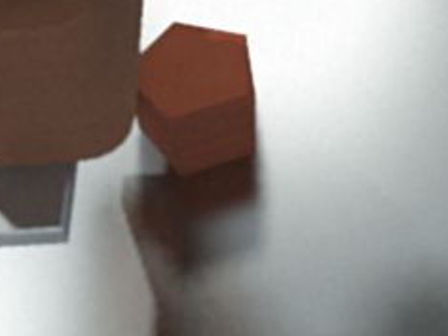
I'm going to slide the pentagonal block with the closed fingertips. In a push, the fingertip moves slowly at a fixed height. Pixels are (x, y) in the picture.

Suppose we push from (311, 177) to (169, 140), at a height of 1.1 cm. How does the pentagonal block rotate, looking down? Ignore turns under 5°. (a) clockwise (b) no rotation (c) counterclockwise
a

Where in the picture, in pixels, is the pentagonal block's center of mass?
(198, 96)

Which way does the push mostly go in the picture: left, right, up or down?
left
